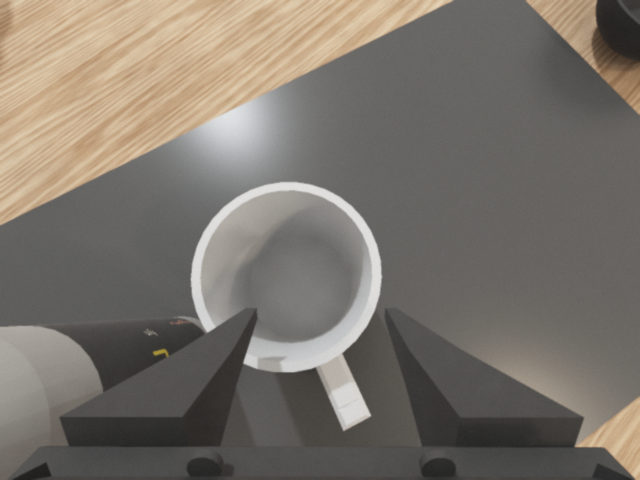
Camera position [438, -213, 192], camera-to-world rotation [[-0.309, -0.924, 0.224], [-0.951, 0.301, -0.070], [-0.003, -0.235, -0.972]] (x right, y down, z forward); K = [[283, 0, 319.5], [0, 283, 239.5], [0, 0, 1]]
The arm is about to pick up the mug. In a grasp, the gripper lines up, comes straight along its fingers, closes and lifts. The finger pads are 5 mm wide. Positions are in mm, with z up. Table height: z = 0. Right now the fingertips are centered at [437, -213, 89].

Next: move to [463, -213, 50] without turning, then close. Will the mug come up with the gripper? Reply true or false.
false

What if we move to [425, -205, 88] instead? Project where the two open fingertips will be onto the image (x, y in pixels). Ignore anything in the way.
[246, 352] and [376, 352]

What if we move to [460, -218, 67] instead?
[266, 257] and [366, 257]

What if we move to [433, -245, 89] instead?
[349, 294] and [474, 294]

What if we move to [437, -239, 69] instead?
[328, 292] and [432, 292]
